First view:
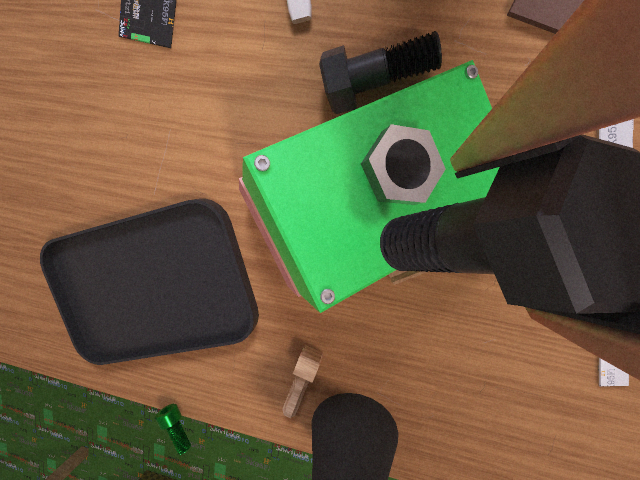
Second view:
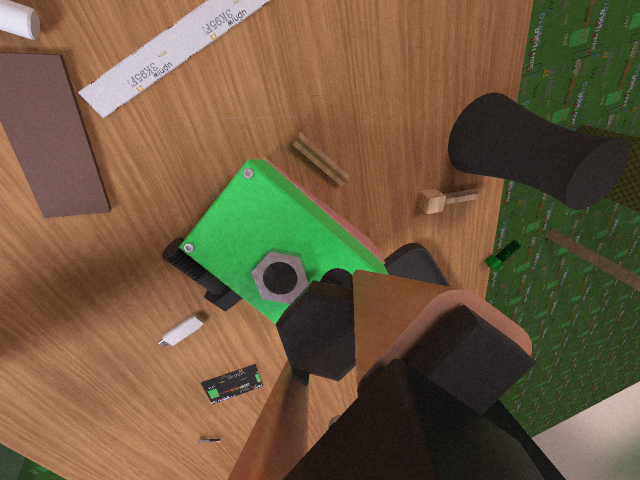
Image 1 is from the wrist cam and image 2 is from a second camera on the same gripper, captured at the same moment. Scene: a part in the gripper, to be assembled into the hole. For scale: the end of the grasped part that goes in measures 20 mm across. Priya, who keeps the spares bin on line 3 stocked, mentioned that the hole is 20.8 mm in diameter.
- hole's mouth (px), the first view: [408, 164]
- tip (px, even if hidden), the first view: [402, 243]
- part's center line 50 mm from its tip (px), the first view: [538, 230]
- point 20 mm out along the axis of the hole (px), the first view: [437, 151]
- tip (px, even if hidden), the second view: [338, 284]
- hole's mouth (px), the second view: [280, 278]
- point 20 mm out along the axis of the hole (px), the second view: [274, 291]
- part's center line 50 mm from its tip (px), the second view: [327, 322]
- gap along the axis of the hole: 15.0 mm
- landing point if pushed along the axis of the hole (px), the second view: [337, 275]
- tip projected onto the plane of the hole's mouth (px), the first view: [384, 243]
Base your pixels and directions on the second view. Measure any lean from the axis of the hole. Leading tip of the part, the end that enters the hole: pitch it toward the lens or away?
Toward the lens
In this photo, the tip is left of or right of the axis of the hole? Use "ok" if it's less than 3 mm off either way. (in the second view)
right
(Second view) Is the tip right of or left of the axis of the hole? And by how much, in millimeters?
right, 33.3 mm
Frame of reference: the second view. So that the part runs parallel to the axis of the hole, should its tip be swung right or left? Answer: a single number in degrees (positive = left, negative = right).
7
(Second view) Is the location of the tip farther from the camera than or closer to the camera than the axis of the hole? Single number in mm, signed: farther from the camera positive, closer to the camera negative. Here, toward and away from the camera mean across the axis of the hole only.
-8.9
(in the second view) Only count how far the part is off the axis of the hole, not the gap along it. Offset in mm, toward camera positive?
8.9 mm
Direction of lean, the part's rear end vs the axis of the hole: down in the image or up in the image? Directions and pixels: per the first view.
up
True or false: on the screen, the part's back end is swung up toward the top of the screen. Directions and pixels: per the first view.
True
